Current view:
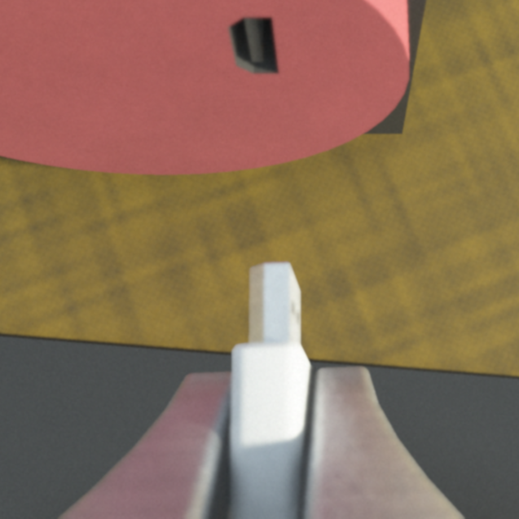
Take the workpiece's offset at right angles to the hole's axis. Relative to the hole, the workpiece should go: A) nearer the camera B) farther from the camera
A
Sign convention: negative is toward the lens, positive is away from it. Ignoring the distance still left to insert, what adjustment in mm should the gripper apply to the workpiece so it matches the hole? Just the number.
-2
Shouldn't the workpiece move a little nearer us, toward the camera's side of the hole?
Yes
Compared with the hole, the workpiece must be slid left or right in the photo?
Left
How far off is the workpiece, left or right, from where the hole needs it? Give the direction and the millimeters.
3 mm right
